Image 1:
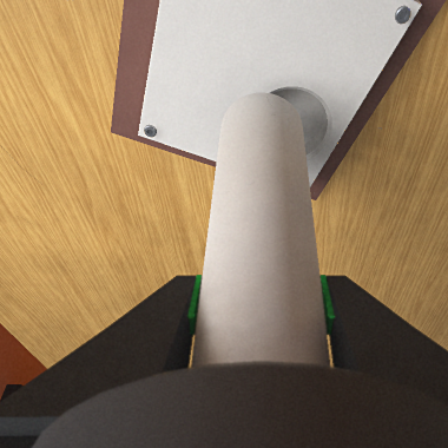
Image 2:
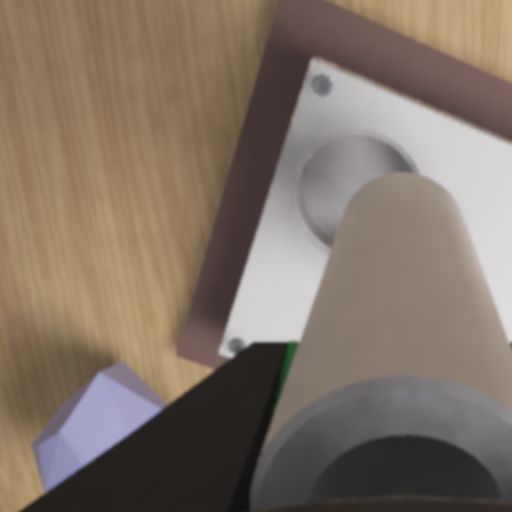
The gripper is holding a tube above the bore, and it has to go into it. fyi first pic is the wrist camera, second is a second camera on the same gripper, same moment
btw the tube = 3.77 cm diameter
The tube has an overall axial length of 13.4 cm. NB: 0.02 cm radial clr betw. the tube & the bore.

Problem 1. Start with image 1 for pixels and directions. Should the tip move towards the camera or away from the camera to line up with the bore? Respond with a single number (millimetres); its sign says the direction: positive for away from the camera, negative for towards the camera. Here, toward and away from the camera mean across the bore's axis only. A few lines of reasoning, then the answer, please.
Tip at (261, 133), bore at (290, 128)
Gap along the axis ≈ 17.7 mm
Pushed straight in, it lands at (262, 113)
Its miss has a component of 16.7 px towards the camera
Scale that way ≈ 1.91 px/mm
Offset = 16.7 / 1.91 = 8.7 mm
Final answer: 8.7
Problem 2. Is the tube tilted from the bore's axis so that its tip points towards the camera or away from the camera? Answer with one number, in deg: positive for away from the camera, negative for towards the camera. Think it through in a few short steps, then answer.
Tip at (261, 133)
50 mm back along its center line: (261, 205)
If it were straight, that would be at (261, 205)
The difference has a component of 0.3 px towards the camera
At about 2.04 px/mm, that's 0.3 / 2.04 = 0.1 mm
Its rear end leans asin(0.1 / 50) = 0° that way
Final answer: 0
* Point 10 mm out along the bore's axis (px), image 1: (291, 139)
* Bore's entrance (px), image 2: (357, 198)
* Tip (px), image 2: (403, 237)
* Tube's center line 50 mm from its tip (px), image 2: (403, 292)
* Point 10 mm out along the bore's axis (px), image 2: (355, 205)
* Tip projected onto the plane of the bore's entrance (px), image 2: (403, 223)
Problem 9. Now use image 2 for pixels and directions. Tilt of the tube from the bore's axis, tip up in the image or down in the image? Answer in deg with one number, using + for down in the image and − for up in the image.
0
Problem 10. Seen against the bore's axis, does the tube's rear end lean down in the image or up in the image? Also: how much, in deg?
0°
